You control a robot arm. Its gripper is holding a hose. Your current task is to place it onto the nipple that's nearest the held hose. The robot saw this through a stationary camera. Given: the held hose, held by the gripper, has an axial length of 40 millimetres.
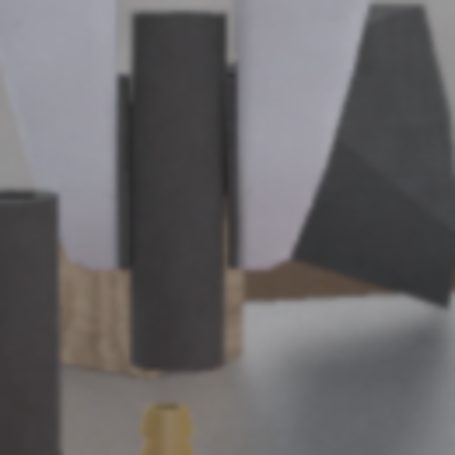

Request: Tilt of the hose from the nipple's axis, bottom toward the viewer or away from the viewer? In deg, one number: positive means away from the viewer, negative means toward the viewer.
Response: -2
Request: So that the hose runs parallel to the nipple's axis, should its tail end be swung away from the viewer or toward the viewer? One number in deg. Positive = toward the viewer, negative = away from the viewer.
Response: +2
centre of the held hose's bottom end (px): (177, 365)
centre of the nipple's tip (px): (166, 406)
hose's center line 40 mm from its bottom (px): (178, 15)
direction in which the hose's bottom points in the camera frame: [0.00, 1.00, 0.05]
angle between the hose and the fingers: 2°
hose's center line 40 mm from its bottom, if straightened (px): (174, 16)
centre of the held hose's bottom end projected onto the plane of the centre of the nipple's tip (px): (177, 406)
